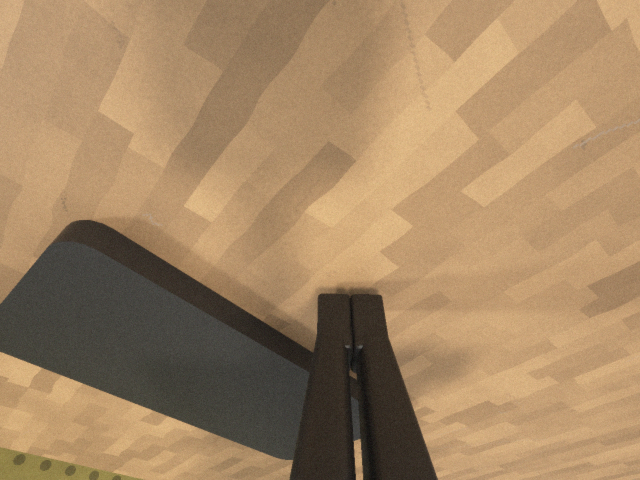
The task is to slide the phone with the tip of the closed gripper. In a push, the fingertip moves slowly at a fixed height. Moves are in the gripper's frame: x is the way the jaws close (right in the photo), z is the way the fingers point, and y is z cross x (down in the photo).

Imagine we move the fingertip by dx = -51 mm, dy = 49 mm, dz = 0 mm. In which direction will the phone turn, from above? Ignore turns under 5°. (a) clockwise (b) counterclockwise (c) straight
c

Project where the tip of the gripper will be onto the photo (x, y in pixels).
(222, 378)
